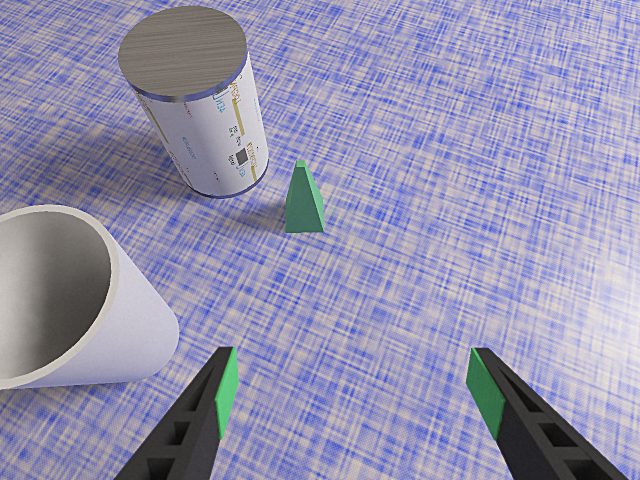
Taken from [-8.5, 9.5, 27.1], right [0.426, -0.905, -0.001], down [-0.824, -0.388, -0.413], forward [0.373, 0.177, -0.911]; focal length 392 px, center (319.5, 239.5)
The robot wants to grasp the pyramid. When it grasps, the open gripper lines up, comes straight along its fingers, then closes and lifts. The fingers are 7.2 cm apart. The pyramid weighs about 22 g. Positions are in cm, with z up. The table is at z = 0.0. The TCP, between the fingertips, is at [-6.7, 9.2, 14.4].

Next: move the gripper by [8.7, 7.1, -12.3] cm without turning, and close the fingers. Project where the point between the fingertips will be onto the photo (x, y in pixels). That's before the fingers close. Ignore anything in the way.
[296, 226]

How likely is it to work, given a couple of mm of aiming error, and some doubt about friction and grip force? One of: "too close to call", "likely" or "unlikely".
unlikely

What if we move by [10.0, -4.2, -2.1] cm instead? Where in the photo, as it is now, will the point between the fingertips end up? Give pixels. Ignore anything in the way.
[527, 197]

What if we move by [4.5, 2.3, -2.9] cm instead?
[340, 251]

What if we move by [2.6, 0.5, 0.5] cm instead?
[370, 279]

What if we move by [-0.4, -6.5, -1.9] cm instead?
[526, 474]
